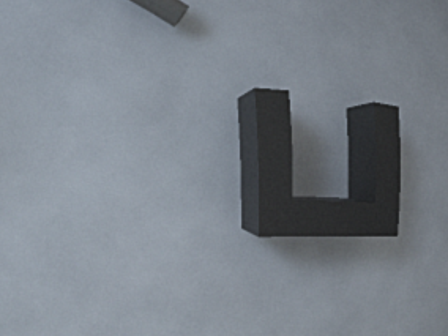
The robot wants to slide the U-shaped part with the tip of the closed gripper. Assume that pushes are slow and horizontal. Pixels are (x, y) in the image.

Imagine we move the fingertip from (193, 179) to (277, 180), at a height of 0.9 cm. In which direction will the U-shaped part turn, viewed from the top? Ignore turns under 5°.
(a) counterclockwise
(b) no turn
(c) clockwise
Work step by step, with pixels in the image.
In the image, it goes mostly right.
The center of mass is at (323, 178). Projected to the push's height, it's at (318, 178).
The push's line passes through the center of mass.
Pushing right, through the center of mass, slides it with almost no turn.
Answer: b
